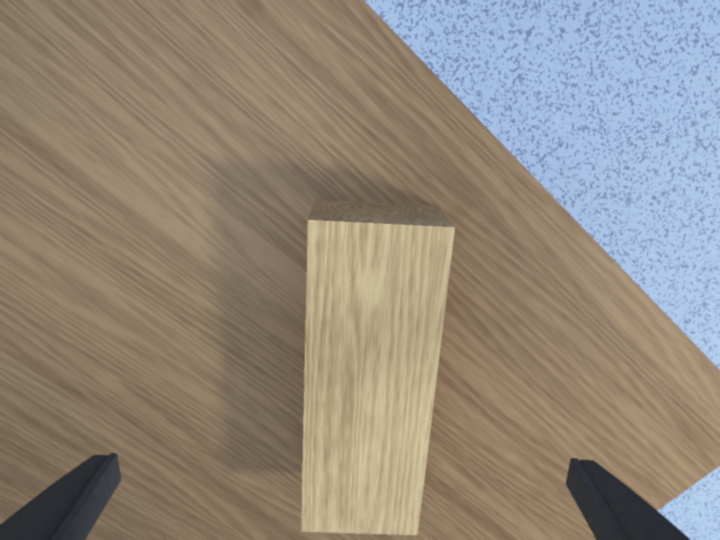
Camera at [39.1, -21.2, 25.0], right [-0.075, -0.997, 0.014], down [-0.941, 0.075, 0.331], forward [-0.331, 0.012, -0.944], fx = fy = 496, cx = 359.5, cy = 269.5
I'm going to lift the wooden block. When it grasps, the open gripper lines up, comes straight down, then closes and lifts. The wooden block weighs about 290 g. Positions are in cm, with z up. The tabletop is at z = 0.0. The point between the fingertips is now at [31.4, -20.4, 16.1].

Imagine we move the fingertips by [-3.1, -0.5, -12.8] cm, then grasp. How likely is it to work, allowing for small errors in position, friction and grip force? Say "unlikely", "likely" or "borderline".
likely

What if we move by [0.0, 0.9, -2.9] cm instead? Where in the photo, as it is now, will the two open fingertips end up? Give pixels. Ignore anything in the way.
[135, 394] and [493, 398]
